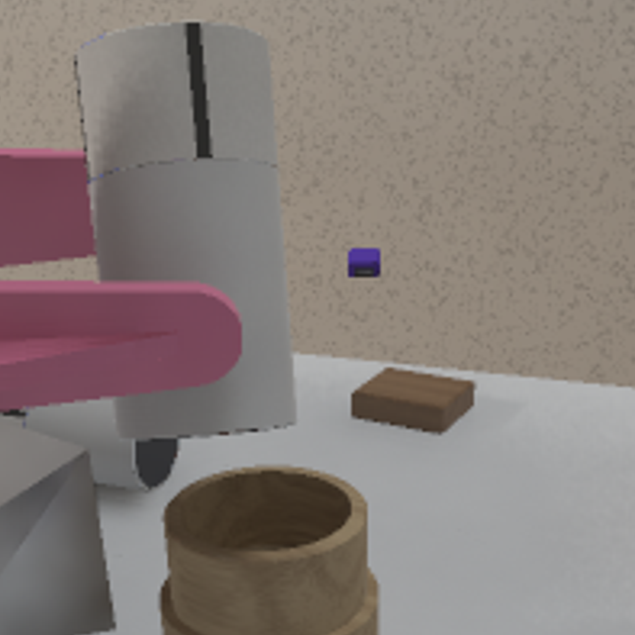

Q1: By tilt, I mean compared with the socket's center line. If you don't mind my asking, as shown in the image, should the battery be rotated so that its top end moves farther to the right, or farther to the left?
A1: Its top end should move 2° farther to the right.
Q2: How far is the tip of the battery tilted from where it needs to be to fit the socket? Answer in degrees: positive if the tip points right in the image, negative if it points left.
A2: +2°
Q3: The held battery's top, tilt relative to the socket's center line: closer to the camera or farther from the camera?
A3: Farther
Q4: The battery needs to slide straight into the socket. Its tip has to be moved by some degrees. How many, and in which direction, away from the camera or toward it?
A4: 20 degrees, away from the camera.
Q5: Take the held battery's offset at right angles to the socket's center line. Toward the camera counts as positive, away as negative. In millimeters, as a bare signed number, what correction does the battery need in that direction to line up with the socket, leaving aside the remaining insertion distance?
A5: -3.8
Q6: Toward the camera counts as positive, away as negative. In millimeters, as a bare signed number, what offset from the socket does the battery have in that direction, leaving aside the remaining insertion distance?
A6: 3.8
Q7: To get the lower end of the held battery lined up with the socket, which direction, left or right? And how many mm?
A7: Right, 7.9 mm
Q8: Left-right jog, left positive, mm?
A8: -7.9 mm
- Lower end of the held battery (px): [207, 431]
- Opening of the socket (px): [265, 508]
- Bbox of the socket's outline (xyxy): [179, 471, 351, 551]
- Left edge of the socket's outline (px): [178, 513]
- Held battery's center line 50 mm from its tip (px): [171, 52]
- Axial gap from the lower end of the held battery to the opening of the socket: 14.8 mm
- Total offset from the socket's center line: 8.7 mm
